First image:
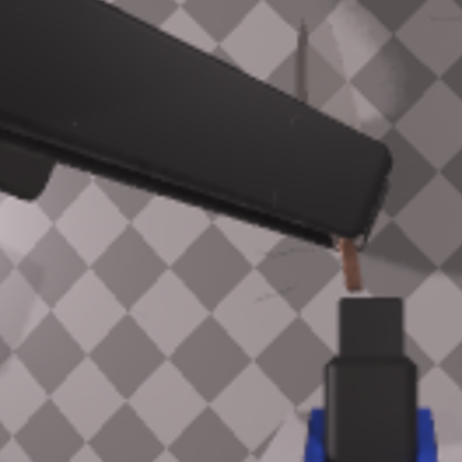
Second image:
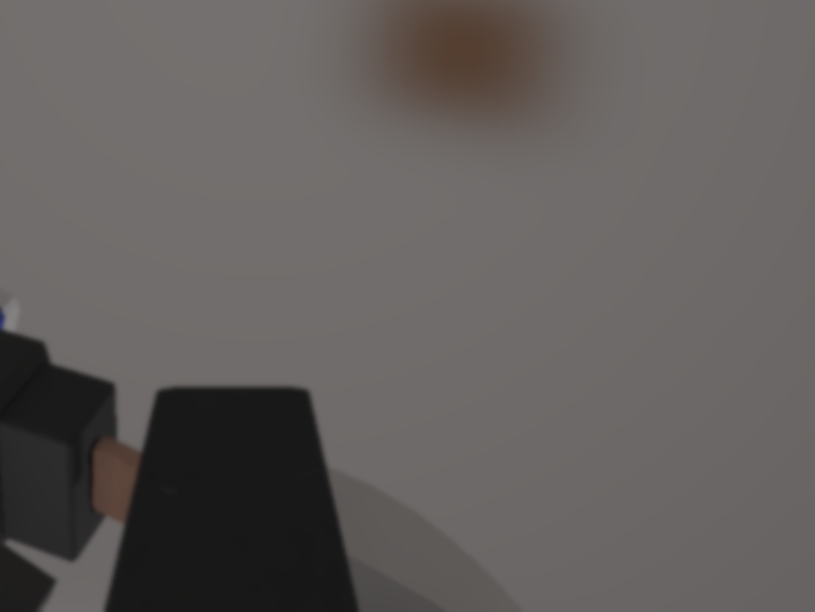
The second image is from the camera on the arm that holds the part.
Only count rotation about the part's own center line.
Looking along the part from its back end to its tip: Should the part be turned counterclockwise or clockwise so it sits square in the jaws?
counterclockwise
